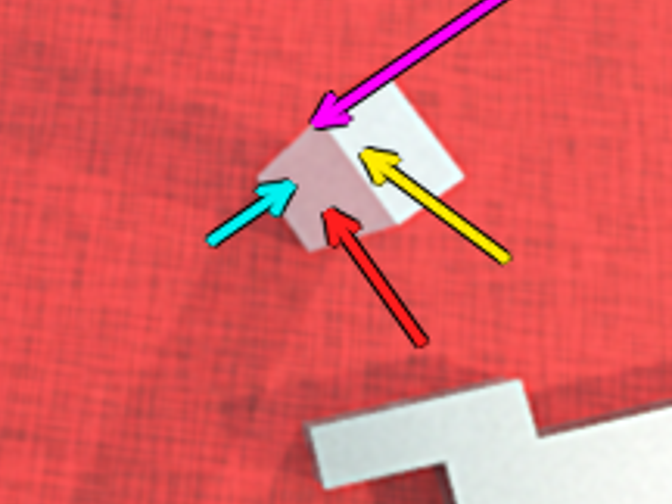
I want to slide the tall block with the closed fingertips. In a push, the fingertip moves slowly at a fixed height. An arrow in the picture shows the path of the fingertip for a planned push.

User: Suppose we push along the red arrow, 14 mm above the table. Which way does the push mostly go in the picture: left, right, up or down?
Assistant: up

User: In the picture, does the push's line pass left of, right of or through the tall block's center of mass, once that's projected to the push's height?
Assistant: Through it

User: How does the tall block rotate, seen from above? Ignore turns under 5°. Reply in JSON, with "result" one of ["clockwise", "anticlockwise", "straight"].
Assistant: {"result": "straight"}
